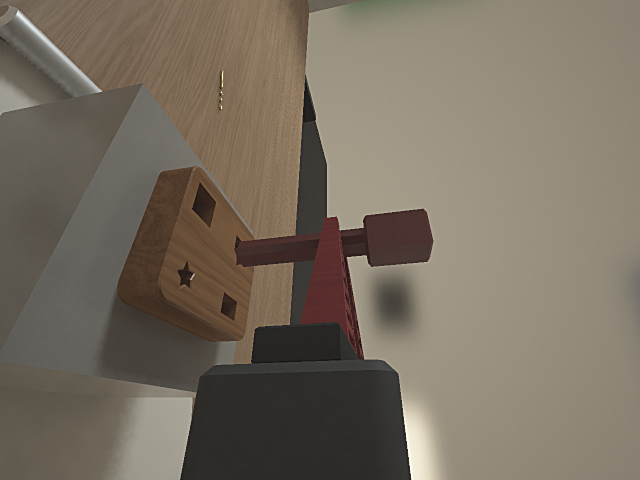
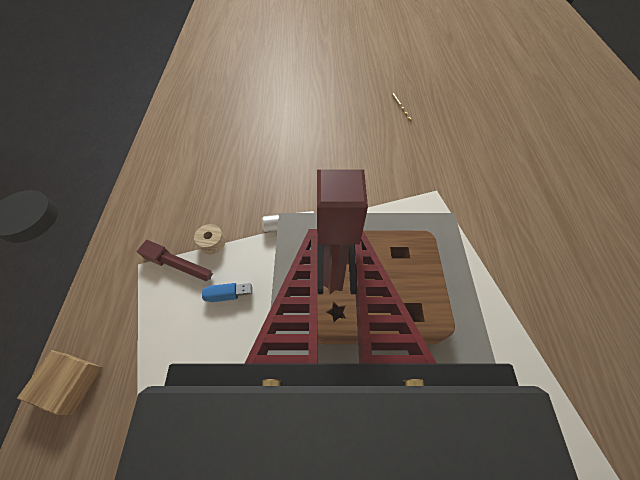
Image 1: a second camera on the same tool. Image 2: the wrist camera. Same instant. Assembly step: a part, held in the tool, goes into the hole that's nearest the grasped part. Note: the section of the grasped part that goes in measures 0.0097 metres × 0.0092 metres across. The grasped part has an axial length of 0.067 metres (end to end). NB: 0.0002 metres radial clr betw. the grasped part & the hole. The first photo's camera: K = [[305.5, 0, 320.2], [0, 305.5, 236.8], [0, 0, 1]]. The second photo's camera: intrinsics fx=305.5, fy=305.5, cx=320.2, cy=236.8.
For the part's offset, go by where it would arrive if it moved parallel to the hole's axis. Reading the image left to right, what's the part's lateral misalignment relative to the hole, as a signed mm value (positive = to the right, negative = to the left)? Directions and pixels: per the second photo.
-4 mm

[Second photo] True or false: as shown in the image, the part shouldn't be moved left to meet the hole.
True

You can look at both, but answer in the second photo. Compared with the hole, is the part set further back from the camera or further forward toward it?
Further back

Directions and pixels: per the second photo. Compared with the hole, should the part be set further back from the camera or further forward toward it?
Further forward

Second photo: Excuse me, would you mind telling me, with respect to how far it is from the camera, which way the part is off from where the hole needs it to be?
Too far from the camera
